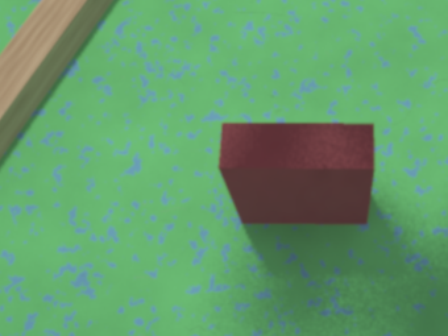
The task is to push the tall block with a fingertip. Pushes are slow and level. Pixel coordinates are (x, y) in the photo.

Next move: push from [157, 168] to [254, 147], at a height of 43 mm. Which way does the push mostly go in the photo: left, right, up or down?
right

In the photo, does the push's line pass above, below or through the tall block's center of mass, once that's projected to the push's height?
Above it

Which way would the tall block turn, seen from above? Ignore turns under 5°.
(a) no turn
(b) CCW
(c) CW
c
